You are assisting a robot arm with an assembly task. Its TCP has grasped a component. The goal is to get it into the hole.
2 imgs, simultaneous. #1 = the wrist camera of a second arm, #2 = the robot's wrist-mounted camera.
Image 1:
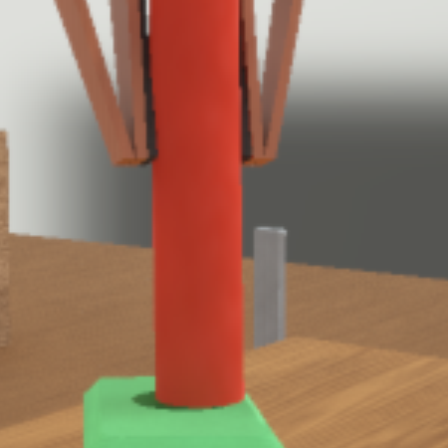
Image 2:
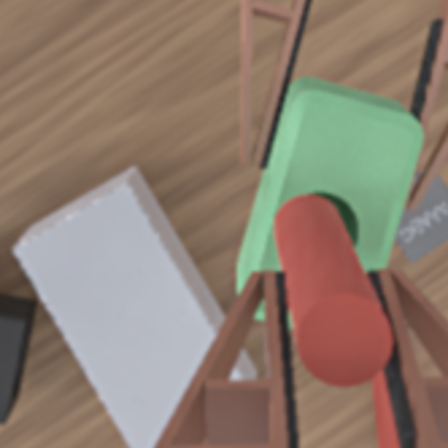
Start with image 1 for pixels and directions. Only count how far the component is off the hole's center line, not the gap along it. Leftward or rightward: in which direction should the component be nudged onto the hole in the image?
Leftward
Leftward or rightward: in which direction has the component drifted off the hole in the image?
Rightward
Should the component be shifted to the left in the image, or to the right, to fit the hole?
It should be shifted to the left.
